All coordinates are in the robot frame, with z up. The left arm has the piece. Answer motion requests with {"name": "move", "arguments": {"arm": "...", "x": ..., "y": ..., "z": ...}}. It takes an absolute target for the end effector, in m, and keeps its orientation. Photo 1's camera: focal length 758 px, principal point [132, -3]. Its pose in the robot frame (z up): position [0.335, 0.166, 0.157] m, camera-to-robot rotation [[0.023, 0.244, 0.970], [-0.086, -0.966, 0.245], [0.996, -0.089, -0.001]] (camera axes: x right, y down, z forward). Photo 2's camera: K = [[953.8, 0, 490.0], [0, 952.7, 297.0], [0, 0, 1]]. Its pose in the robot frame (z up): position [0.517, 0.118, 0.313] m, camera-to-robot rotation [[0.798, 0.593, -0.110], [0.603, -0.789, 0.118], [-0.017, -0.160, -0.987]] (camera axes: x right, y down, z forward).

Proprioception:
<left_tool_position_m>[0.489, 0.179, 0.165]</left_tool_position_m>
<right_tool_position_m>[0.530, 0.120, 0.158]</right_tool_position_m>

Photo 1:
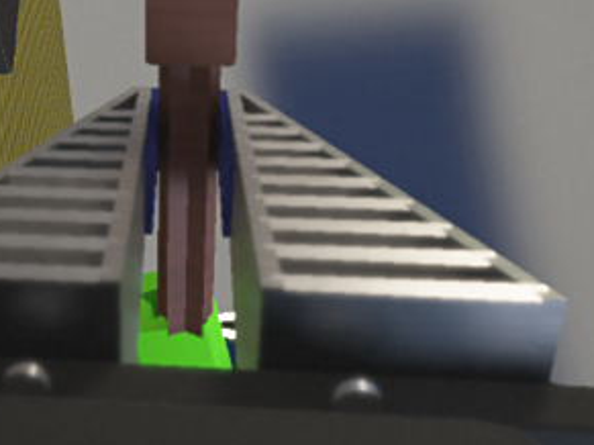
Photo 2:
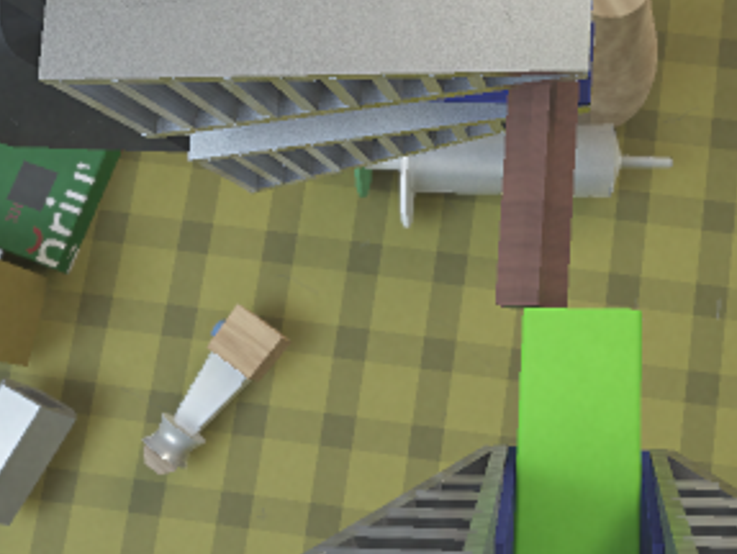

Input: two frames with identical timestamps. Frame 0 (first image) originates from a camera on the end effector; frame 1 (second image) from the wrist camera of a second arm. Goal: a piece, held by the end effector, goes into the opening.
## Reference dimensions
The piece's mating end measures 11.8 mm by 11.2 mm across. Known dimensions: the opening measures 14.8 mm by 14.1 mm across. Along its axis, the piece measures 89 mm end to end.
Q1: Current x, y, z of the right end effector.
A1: [0.530, 0.120, 0.158]
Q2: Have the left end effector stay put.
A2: {"name": "move", "arguments": {"arm": "left", "x": 0.489, "y": 0.179, "z": 0.165}}
